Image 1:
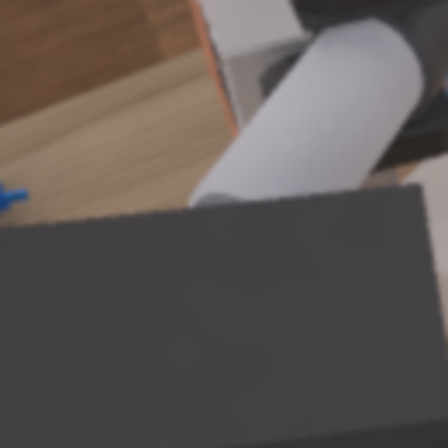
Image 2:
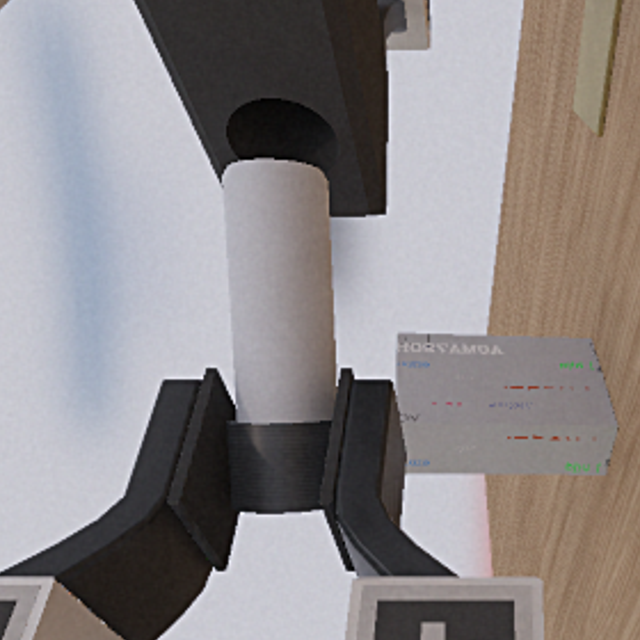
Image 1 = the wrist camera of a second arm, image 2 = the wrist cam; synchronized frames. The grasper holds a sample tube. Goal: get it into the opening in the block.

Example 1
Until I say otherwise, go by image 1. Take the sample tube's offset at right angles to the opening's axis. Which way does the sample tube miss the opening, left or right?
left
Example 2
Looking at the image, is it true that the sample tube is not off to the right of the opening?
Yes
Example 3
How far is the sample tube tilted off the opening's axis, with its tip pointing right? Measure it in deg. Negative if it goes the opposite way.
-28
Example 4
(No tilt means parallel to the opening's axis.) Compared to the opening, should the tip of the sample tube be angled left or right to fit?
Right.
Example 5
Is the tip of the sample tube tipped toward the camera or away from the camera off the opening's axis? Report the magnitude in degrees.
away, 7°
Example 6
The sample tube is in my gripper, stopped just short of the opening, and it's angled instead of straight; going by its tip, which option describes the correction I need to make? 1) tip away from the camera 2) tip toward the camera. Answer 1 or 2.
2
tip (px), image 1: (242, 239)
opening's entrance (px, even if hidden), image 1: (262, 283)
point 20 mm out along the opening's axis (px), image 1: (258, 152)
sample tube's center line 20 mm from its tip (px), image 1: (332, 119)
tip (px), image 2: (275, 171)
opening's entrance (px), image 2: (283, 142)
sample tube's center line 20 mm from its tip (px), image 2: (284, 338)
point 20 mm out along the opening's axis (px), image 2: (272, 274)
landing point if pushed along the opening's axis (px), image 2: (279, 132)
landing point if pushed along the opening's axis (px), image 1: (243, 283)
